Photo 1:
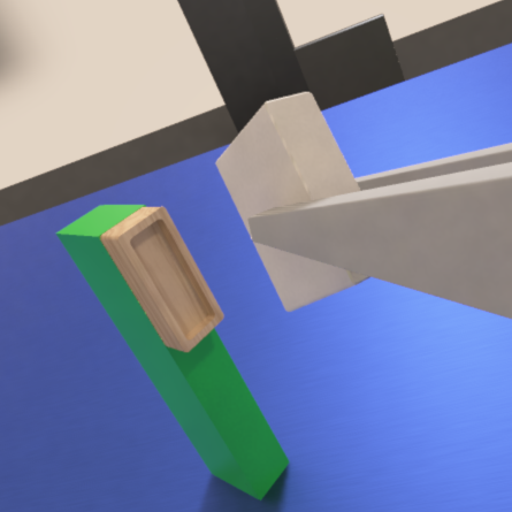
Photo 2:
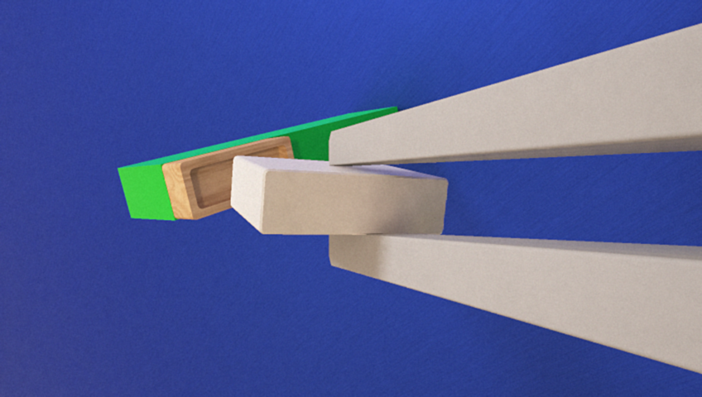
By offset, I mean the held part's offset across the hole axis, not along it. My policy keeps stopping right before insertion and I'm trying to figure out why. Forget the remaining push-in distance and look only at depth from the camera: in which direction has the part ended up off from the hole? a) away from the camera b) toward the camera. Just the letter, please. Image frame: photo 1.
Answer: b
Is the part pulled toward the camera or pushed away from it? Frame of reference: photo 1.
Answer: pulled
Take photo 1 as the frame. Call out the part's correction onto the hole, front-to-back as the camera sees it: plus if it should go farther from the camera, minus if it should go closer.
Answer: +11.5 mm
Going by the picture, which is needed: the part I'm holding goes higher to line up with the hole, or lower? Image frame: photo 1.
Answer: lower
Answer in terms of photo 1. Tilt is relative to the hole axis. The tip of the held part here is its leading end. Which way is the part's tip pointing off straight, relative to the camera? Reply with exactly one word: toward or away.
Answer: away
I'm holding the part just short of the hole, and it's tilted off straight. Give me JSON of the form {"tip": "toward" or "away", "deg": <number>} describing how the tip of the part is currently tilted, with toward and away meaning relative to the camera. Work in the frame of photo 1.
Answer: {"tip": "away", "deg": 18}
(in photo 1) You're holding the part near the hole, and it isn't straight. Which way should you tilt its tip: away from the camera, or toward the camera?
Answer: toward
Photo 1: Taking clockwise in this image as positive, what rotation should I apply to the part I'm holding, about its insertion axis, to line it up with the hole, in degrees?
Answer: -15°
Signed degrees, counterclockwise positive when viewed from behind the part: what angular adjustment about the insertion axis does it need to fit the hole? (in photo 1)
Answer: +15
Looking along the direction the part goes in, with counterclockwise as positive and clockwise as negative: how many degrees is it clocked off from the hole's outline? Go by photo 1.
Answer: -15°
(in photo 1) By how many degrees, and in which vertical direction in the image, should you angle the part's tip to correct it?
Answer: 17° up
